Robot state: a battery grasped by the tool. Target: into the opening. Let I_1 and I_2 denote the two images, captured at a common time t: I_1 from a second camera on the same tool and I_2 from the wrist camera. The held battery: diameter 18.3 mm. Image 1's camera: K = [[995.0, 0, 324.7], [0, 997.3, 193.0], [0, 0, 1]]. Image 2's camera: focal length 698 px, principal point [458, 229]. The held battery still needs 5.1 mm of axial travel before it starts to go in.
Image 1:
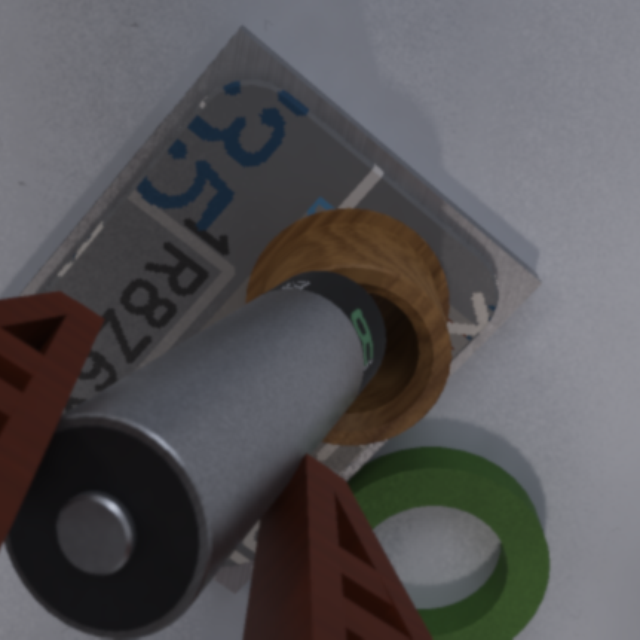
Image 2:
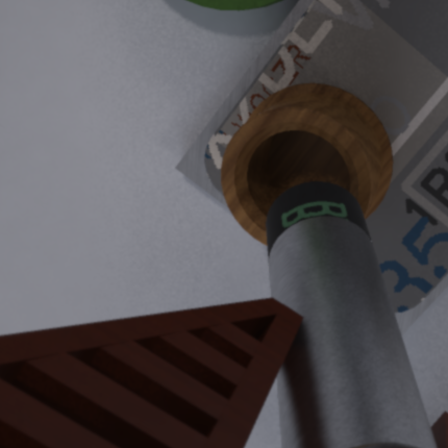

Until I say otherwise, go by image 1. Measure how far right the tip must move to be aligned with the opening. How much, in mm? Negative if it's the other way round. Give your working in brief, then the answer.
Tip at [322, 334], opening at [351, 358]
Gap along the axis ≈ 5.1 mm
Pushed straight in, it lands at [322, 319]
Its miss has a component of 27.3 px left
Scale that way ≈ 6.84 px/mm
Offset = 27.3 / 6.84 = 4.0 mm
So: 4.0
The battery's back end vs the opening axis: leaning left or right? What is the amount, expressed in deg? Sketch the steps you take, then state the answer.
Tip at [322, 334]
50 mm back along its center line: [178, 460]
If it were straight, that would be at [326, 570]
The difference has a component of 142.7 px left
At about 10.83 px/mm, that's 142.7 / 10.83 = 13.2 mm
Its back end leans asin(13.2 / 50) = 15° that way, so its tip points right
So: 15° left
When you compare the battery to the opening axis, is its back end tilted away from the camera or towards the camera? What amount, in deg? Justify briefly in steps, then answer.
Tip at [322, 334]
50 mm back along its center line: [178, 460]
If it were straight, that would be at [326, 570]
The difference has a component of 97.6 px towards the camera
At about 9.32 px/mm, that's 97.6 / 9.32 = 10.5 mm
Its back end leans asin(10.5 / 50) = 12° that way, so its tip points away from the camera
So: 12° towards
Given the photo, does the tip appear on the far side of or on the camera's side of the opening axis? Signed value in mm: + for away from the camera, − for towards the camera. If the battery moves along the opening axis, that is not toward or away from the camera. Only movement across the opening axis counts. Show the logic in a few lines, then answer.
Image 1: tip at [322, 334], opening at [351, 358]
Image 2: tip at [315, 223], opening at [296, 183]
Let g be the gap along the axis, d the offset away from image 1's camera, and s the offset to the right in image 1
s ≈ -4.0 mm
In image 1 it looks -3.7 mm out along the axis: 0.45 g + 0.89 d + 0.03 s = -3.7
In image 2 it looks 3.5 mm out along the axis: 0.35 g - 0.66 d + 0.66 s = 3.5
Solving: g = 5.1 mm, d = -6.6 mm
So: -6.6
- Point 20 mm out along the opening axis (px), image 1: [357, 430]
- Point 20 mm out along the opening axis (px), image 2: [268, 215]
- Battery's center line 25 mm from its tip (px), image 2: [330, 299]
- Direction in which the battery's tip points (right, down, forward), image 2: [-0.26, -0.49, 0.83]
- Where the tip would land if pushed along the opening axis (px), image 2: [320, 215]
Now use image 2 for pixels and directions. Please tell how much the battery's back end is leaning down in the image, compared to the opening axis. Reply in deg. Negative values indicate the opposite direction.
11
